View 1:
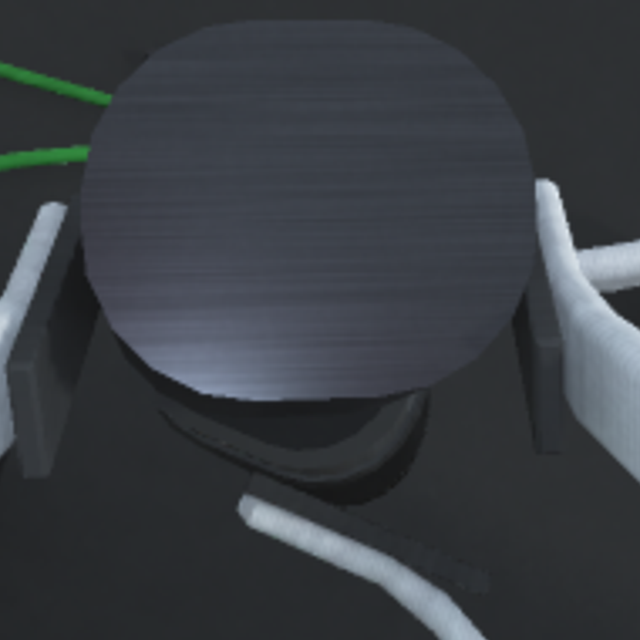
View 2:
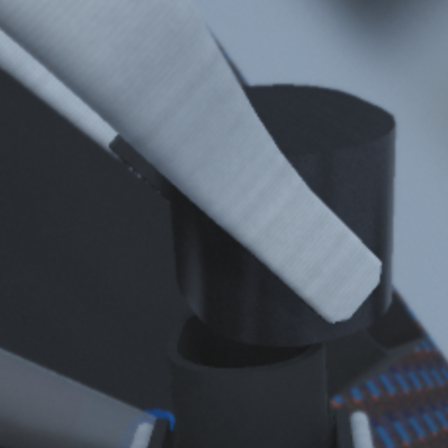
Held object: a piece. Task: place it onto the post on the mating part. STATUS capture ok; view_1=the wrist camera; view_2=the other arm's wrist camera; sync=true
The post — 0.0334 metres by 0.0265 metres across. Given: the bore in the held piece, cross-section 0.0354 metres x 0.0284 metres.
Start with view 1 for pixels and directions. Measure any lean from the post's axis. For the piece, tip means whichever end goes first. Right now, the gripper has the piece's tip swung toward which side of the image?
Left

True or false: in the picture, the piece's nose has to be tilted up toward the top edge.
False

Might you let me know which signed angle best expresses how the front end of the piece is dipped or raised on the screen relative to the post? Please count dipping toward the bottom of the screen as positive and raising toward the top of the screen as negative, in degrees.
-2°

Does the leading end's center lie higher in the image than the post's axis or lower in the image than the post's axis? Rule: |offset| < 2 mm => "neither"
higher

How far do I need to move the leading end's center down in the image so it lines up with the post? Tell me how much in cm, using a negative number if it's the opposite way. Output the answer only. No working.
0.61

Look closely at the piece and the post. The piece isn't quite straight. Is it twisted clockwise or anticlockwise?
anticlockwise

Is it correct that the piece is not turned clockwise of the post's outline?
Yes

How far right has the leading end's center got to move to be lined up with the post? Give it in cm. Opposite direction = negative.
-0.23

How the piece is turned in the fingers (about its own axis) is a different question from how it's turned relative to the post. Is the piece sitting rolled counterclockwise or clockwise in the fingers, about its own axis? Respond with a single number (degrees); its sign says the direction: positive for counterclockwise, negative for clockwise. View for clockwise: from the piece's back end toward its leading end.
0
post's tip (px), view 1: (273, 323)
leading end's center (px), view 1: (289, 253)
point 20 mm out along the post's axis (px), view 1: (255, 293)
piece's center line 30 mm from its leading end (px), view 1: (312, 199)
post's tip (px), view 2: (246, 331)
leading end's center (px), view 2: (281, 285)
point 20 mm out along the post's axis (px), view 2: (238, 220)
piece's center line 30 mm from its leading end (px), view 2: (275, 115)
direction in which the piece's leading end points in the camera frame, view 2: [0.03, 0.91, 0.41]
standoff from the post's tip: 0.80 cm
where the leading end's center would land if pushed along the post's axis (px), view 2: (284, 329)
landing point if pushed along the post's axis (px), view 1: (295, 266)

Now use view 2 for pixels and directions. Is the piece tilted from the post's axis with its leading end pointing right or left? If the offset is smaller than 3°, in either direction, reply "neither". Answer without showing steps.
neither
